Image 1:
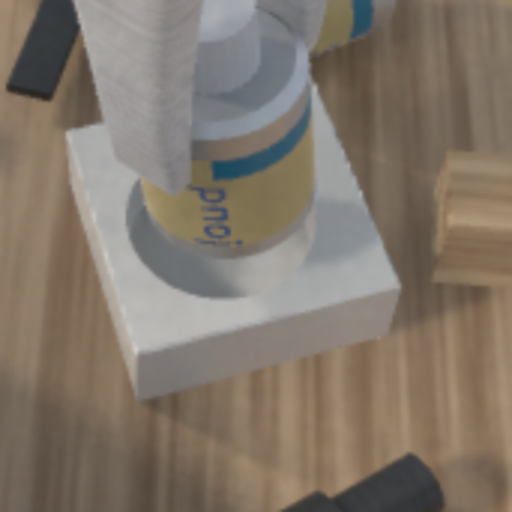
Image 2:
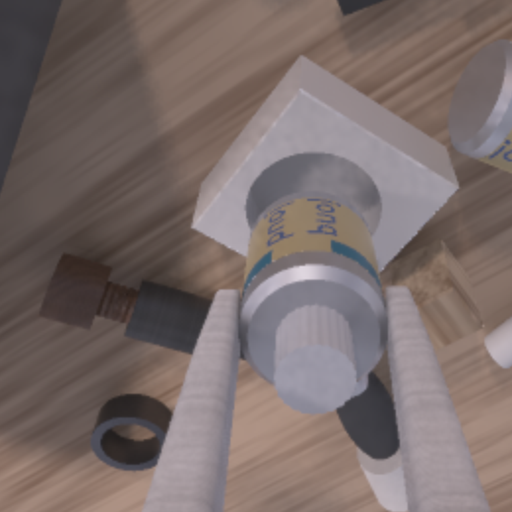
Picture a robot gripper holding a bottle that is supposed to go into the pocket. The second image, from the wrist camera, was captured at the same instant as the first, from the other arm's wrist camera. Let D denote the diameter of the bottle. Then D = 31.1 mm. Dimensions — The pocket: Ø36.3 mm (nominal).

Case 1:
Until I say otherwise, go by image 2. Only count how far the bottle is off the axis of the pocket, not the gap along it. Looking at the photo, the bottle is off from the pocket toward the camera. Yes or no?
No
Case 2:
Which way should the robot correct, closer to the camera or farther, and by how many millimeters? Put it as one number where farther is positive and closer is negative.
-2 mm
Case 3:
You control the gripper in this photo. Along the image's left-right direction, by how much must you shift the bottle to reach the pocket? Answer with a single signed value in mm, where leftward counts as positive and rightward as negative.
-1 mm
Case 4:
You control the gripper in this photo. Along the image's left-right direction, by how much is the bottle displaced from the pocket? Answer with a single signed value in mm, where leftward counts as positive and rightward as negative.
+1 mm
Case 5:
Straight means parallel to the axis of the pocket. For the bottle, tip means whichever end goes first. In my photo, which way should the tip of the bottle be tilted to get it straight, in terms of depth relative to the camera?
Toward the camera
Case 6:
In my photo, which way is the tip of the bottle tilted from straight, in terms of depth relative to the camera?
Away from the camera
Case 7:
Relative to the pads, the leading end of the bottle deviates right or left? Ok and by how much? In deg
left, 1 deg
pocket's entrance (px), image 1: (221, 215)
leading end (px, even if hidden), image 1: (230, 196)
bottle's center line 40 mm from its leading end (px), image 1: (211, 44)
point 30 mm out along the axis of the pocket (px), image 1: (227, 125)
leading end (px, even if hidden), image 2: (310, 243)
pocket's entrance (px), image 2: (313, 210)
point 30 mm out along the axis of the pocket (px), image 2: (314, 292)
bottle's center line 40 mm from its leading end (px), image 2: (314, 349)
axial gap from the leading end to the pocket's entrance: 10 mm
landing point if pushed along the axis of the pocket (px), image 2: (310, 217)
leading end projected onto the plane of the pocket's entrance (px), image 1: (228, 225)
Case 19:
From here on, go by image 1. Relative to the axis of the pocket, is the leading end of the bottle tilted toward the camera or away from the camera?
toward
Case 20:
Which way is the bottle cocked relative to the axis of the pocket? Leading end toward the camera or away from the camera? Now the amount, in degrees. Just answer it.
toward, 6 deg
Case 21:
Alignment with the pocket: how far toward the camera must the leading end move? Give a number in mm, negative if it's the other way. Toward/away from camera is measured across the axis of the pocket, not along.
-2
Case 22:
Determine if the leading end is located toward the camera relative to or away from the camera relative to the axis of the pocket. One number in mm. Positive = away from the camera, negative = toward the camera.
-2
